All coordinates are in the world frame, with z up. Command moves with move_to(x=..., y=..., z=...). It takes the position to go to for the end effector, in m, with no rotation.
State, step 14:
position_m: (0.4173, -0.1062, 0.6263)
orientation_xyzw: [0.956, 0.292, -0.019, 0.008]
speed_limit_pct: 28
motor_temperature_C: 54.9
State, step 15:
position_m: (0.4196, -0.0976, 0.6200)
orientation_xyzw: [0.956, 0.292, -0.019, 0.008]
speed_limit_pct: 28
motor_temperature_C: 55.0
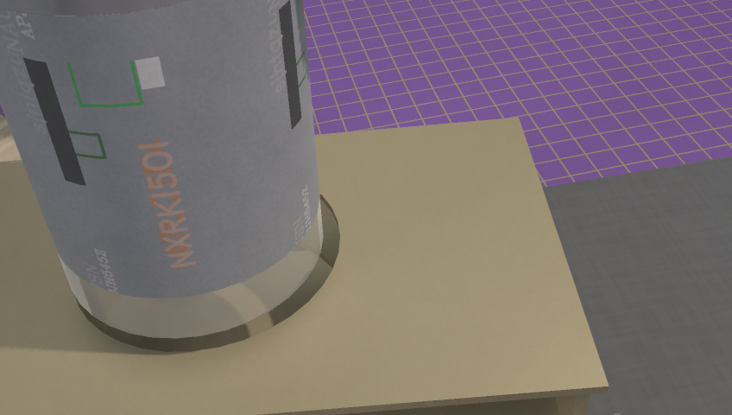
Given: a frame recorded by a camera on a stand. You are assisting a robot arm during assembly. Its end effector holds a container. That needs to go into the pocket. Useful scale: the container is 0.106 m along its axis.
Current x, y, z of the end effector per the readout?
(0.4196, -0.0976, 0.6200)
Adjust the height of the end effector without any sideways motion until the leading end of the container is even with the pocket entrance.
move_to(x=0.4196, y=-0.0976, z=0.6165)
